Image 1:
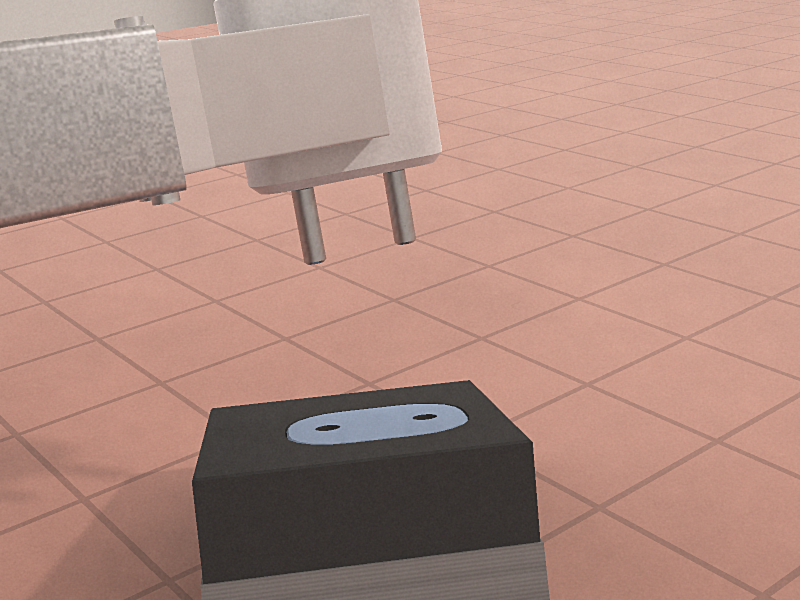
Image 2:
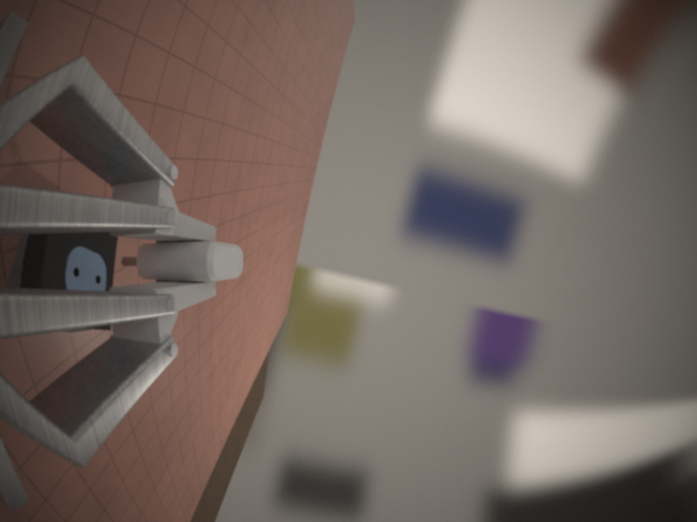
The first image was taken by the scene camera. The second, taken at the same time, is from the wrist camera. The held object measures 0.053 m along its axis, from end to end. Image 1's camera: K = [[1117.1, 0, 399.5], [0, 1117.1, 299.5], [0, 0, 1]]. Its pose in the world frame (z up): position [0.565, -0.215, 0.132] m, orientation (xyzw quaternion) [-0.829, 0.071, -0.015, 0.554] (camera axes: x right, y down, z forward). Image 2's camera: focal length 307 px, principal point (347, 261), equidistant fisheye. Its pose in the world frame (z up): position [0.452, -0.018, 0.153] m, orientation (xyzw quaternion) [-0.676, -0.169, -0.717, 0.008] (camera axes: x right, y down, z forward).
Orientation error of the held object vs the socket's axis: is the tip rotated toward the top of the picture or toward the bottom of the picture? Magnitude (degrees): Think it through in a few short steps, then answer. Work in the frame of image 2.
Tip at (135, 261)
50 mm back along its center line: (223, 261)
If it were straight, that would be at (227, 256)
The difference has a component of 4.6 px toward the bottom of the picture
At about 2.28 px/mm, that's 4.6 / 2.28 = 2.0 mm
Its rear end leans asin(2.0 / 50) = 2° that way, so its tip points toward the top of the picture
=> Up, 2°

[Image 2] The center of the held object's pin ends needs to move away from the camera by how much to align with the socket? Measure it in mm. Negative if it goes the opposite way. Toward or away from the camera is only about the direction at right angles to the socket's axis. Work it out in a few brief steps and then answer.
Image 2: tip at (135, 261), socket at (87, 276)
Image 1: tip at (361, 252), socket at (376, 422)
Let g be the gap along the axis, d the offset away from image 2's camera, and s the offset downward in image 2
s ≈ -6.3 mm
In image 2 it looks 25.3 mm out along the axis: 0.73 g + 0.68 d + 0.02 s = 25.3
In image 1 it looks 0.1 mm across the axis (right is positive): 0.95 d + 0.31 s = 0.1
Solving: g = 32.8 mm, d = 2.2 mm
=> -2.2

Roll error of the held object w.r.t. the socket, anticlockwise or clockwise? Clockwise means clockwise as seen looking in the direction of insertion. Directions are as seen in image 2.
Anticlockwise

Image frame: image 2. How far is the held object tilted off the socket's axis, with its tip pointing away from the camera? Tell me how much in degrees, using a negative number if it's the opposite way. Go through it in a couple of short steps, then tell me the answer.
If it were straight, the held object would be seen about 56° from end-on
It's seen about 50° from end-on
Its rear end leans 56 - 50 = 6° nearer to the camera, so its tip points further from the camera
=> 6

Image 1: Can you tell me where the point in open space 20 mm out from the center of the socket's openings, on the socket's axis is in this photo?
(367, 320)

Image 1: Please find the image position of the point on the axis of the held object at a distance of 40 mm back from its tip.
(325, 47)

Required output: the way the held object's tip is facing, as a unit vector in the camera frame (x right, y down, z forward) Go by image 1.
[0.16, 0.97, 0.18]

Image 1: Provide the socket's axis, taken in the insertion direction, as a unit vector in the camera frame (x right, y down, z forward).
[0.09, 0.99, 0.11]

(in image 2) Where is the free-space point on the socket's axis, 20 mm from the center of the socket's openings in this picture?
(114, 275)

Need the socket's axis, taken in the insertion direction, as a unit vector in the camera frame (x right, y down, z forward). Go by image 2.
[-0.99, 0.04, -0.10]

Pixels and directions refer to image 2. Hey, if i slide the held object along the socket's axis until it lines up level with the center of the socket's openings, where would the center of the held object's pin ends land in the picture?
(89, 263)

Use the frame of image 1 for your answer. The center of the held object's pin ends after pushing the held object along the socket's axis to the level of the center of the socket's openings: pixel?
(376, 415)
